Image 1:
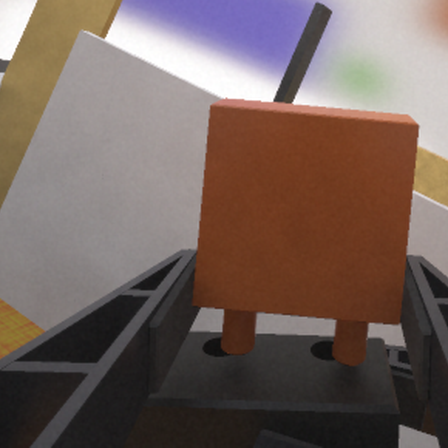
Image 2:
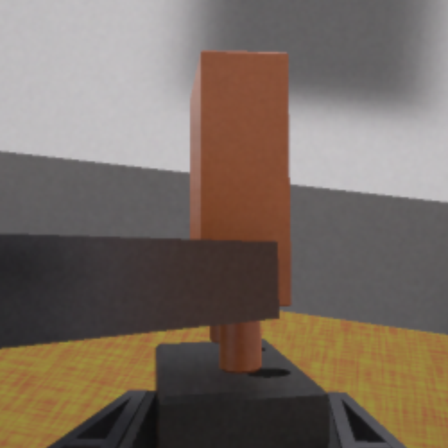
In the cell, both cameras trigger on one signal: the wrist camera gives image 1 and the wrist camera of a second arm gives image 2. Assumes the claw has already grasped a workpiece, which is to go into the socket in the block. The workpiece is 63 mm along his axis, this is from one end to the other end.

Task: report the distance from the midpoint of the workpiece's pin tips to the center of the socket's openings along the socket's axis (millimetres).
3 mm

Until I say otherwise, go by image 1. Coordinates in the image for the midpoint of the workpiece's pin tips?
[293, 352]

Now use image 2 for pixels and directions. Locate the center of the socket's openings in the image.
[256, 360]

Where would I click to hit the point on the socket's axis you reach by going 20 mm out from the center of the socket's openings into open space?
[255, 273]

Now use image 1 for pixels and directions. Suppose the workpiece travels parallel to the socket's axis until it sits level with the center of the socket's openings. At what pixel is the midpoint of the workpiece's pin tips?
[292, 362]

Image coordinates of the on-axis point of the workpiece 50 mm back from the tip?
[311, 160]

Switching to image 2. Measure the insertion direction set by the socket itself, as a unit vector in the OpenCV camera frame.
[0.02, 0.99, -0.14]

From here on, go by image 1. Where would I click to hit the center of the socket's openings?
[274, 348]

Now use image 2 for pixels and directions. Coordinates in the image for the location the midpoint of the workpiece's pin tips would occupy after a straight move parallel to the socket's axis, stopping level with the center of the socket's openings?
[233, 365]

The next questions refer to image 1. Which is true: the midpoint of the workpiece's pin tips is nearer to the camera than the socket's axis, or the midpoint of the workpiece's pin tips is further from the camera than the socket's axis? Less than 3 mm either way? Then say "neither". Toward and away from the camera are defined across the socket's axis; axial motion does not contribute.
Nearer

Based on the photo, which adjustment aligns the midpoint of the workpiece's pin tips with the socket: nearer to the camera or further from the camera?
Further

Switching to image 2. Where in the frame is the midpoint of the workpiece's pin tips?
[232, 353]

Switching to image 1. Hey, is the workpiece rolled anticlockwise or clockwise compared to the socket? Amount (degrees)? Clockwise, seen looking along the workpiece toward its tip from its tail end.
Clockwise, 1 deg

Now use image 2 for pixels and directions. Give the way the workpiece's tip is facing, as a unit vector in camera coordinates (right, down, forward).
[0.01, 0.99, -0.10]

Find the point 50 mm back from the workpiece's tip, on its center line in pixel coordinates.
[231, 132]

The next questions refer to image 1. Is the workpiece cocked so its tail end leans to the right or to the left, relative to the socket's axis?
Right

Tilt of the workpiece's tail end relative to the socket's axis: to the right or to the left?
Right

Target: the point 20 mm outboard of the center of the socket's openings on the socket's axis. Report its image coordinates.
[278, 274]

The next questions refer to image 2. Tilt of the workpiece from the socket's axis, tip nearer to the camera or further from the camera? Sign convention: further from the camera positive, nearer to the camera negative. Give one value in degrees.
2

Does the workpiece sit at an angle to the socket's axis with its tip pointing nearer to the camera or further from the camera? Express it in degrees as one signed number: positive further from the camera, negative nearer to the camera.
2
